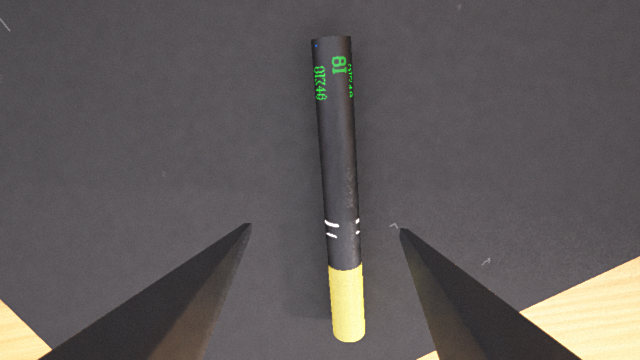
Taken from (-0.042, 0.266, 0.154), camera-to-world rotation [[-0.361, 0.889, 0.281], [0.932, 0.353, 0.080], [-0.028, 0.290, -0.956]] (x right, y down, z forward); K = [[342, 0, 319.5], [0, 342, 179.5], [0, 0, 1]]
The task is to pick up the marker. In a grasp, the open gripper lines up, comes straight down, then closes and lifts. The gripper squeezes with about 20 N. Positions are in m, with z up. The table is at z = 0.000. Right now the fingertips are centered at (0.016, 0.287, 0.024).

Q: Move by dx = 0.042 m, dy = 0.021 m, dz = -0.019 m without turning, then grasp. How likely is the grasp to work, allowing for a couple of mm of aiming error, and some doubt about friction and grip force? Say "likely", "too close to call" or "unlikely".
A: likely

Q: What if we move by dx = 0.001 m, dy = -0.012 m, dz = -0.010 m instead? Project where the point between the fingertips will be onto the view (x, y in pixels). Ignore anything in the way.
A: (299, 213)

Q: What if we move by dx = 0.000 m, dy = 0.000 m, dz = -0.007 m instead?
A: (325, 223)

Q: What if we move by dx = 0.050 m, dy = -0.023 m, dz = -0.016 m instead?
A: (245, 285)

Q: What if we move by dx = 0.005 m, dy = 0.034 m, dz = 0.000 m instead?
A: (395, 266)
